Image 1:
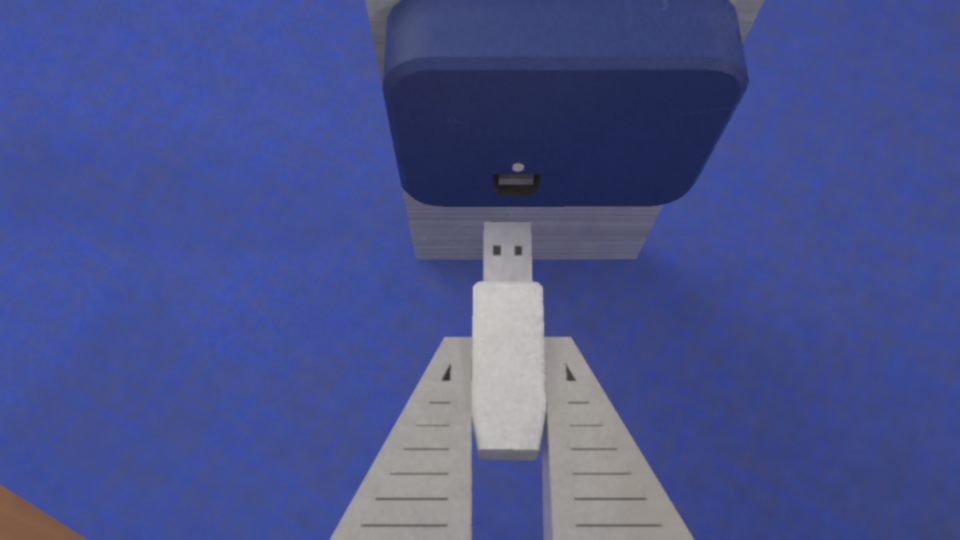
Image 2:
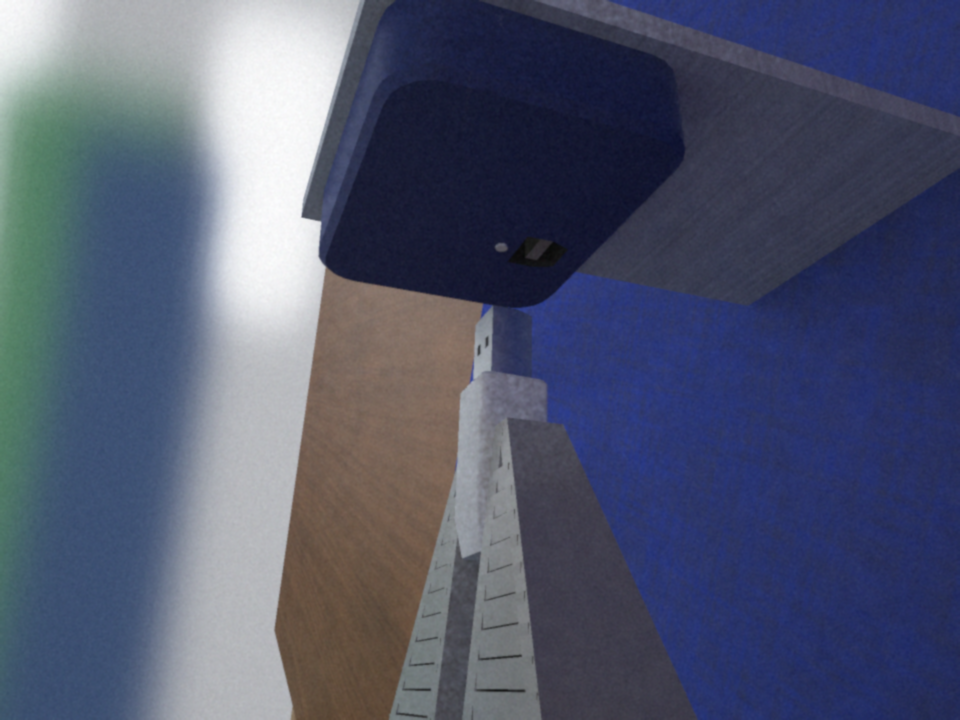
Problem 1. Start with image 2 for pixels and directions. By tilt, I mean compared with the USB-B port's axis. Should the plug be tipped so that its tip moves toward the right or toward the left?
Its tip should move toward the left.

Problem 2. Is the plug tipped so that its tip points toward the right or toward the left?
Its tip points toward the right.

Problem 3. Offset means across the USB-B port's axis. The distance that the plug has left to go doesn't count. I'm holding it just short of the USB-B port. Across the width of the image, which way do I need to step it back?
To the right.
